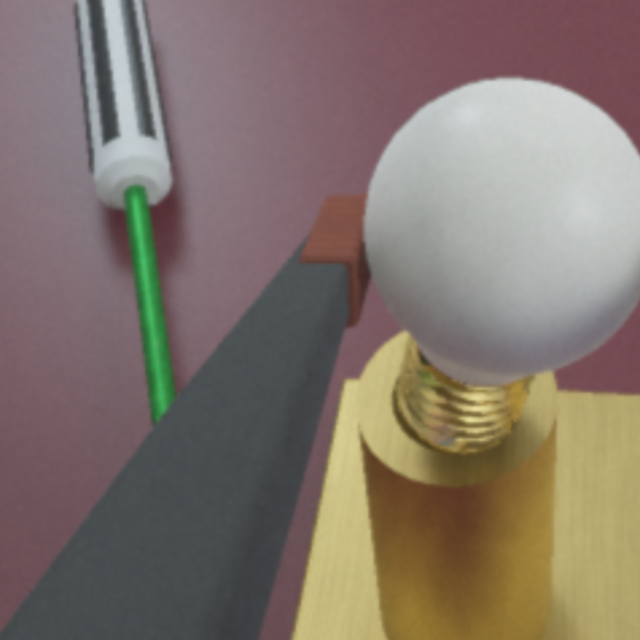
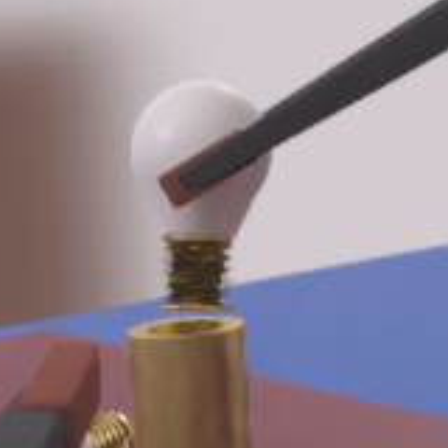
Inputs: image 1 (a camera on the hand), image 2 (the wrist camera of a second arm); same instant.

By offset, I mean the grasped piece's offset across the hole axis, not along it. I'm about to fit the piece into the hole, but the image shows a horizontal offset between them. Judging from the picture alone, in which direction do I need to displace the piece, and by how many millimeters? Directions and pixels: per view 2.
Left, 3 mm.
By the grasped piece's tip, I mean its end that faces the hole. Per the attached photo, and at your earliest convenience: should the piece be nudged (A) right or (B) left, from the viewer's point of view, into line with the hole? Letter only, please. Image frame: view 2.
B
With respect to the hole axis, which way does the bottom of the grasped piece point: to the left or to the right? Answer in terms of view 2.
Left
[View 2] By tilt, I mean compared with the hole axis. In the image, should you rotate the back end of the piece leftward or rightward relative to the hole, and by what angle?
Leftward, 7°
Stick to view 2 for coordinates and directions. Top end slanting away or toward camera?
away
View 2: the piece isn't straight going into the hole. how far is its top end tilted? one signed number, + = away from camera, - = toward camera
+10°
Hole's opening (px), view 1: (456, 396)
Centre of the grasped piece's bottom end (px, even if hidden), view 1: (459, 396)
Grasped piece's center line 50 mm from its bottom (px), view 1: (533, 150)
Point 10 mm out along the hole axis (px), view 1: (454, 348)
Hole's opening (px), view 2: (185, 327)
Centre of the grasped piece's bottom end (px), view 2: (195, 310)
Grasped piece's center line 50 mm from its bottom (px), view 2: (203, 96)
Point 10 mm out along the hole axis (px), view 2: (182, 283)
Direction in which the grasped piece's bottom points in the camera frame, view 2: [-0.03, 0.99, -0.13]
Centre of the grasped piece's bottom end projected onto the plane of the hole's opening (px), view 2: (196, 326)
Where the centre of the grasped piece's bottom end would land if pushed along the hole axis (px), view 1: (460, 412)
